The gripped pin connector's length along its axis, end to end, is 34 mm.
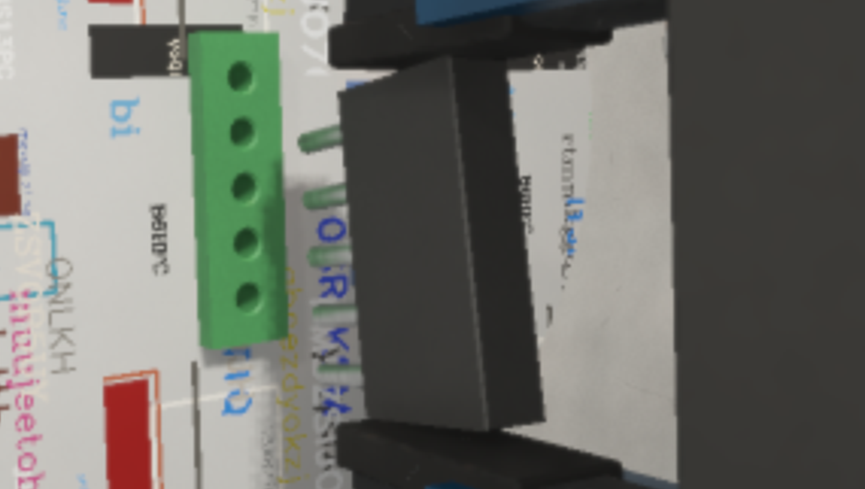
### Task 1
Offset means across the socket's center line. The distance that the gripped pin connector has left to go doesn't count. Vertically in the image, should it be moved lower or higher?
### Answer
Higher

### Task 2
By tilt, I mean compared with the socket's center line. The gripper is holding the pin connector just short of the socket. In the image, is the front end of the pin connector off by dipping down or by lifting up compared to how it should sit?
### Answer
down

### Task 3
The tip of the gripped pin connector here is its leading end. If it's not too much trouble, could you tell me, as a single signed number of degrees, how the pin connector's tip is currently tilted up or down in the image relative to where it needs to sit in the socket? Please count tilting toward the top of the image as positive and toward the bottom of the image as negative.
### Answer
-9°

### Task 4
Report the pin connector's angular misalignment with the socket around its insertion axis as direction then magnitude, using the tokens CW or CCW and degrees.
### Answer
CW 3

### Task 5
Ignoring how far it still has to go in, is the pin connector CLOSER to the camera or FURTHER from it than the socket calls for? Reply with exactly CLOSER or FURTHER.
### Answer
FURTHER

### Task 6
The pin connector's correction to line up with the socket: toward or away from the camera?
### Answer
Toward

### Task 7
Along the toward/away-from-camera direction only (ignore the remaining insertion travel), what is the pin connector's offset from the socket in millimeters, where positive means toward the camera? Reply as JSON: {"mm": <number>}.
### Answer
{"mm": -6.8}
